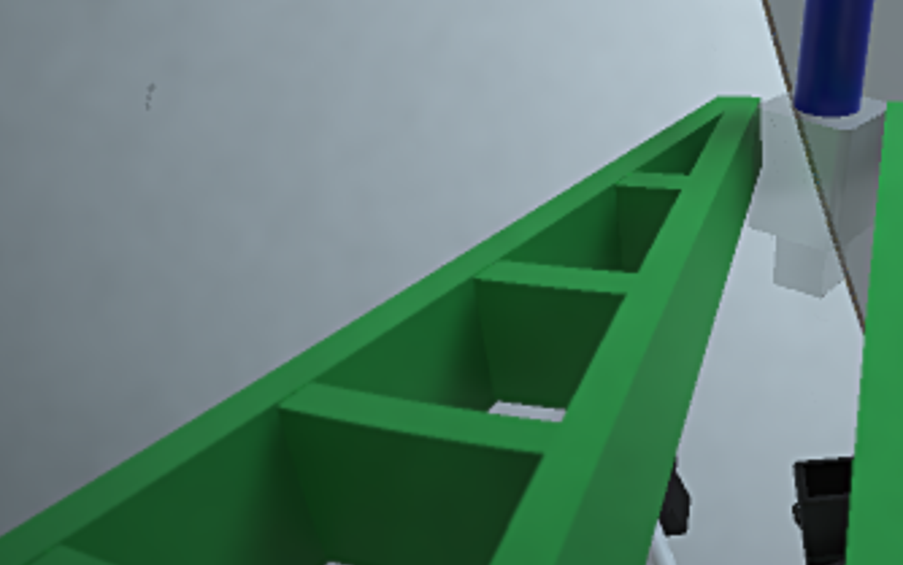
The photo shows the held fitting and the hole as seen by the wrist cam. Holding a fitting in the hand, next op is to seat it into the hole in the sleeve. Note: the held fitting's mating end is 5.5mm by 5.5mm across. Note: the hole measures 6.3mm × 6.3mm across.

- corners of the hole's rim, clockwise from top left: (803, 464), (858, 459), (865, 491), (807, 497)
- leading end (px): (808, 282)
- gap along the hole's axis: 25.0 mm

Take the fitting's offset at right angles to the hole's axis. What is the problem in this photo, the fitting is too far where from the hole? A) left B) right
A

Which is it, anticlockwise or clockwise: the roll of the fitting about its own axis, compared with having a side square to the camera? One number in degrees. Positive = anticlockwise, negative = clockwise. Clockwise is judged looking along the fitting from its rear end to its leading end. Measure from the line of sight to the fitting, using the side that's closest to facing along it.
-24
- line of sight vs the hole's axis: 53 degrees

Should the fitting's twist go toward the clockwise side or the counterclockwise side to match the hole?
counterclockwise

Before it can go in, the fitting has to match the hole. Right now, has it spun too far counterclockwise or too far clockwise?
clockwise
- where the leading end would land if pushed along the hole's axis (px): (826, 473)

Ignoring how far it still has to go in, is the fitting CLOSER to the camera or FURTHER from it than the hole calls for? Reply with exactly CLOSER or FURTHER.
FURTHER
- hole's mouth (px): (833, 478)
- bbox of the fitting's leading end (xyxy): [772, 266, 843, 299]

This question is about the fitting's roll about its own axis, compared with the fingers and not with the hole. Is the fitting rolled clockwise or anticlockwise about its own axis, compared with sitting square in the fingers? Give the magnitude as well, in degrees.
clockwise, 21 degrees
